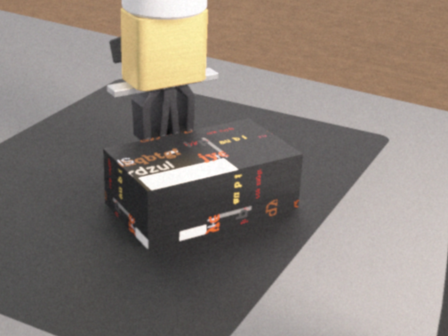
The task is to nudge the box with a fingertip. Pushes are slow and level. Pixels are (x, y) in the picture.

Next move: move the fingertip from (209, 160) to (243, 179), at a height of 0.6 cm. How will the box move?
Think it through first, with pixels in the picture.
In the picture, it goes mostly right.
The center of mass is at (202, 178). Projected to the push's height, it's at (201, 200).
The push's line passes above the center of mass.
Pushing right, above the center of mass, turns it clockwise.
Answer: It slides, and turns clockwise by about 20° (seen from above).
